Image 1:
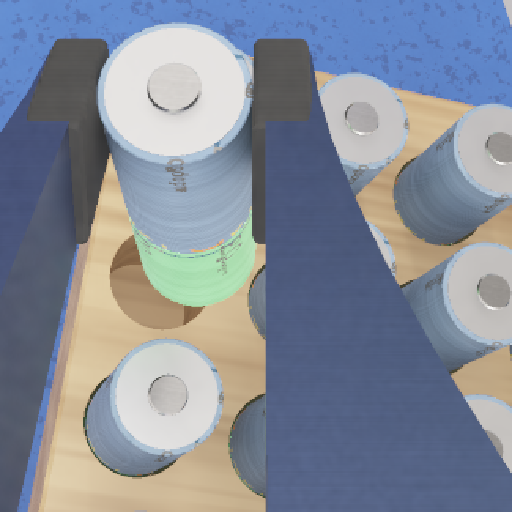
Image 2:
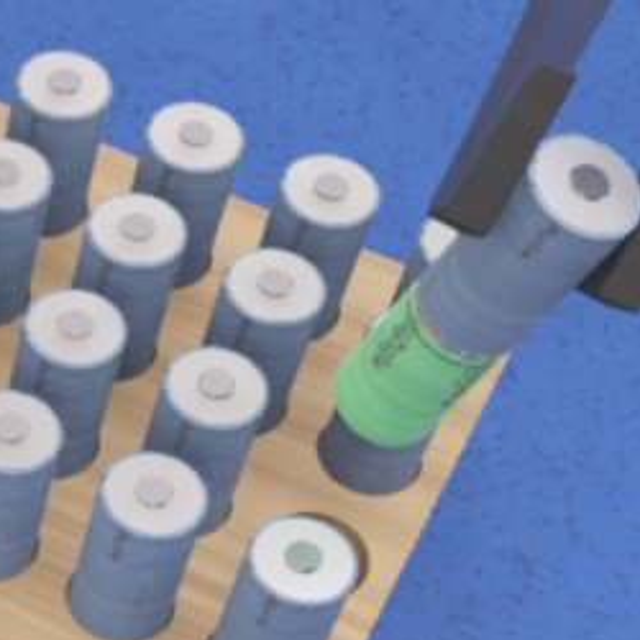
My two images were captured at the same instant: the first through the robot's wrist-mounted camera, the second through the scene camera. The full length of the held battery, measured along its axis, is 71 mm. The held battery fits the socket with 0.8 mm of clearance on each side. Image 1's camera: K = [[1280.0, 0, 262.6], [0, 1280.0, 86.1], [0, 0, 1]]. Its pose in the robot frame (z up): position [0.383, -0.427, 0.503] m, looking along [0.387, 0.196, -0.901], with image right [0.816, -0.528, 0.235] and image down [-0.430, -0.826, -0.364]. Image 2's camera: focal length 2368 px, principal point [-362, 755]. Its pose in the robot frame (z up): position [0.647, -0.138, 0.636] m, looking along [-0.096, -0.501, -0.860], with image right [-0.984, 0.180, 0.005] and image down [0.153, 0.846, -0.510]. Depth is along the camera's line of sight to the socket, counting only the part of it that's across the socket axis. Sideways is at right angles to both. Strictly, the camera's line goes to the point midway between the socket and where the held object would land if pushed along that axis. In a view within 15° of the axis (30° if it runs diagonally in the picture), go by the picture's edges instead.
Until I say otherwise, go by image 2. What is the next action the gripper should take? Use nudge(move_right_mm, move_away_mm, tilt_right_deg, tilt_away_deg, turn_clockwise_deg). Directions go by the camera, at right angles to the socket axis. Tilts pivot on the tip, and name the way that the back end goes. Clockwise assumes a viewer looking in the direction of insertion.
nudge(0.0, -5.5, -14, 2, 0)
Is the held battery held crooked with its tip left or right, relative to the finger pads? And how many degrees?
0°
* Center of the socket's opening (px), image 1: [161, 277]
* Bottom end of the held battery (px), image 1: [198, 250]
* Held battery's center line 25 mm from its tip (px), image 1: [191, 204]
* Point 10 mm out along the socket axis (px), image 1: [169, 266]
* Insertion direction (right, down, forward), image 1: [-0.24, 0.36, 0.90]
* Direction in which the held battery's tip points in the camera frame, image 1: [0.00, 0.42, 0.91]
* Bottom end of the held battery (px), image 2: [382, 400]
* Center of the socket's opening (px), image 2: [315, 555]
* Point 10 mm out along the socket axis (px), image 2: [327, 527]
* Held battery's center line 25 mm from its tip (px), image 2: [448, 330]
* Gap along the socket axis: 44.6 mm
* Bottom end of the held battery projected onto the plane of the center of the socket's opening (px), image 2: [324, 536]
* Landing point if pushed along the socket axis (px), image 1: [159, 302]
